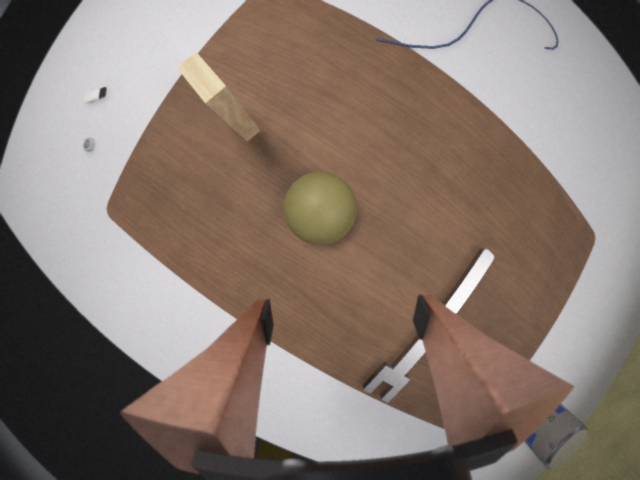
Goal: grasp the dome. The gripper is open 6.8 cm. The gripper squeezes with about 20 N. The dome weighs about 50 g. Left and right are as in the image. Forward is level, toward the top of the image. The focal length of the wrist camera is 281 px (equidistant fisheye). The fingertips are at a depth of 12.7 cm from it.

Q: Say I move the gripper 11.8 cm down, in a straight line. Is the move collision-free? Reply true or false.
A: true

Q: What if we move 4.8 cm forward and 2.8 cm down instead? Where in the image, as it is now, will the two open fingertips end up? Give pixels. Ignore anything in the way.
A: (278, 209) and (402, 208)

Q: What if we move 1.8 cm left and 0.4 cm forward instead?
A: (235, 302) and (380, 300)

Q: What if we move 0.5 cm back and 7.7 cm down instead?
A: (289, 282) and (381, 280)

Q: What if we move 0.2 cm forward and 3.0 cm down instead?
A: (280, 289) and (398, 286)
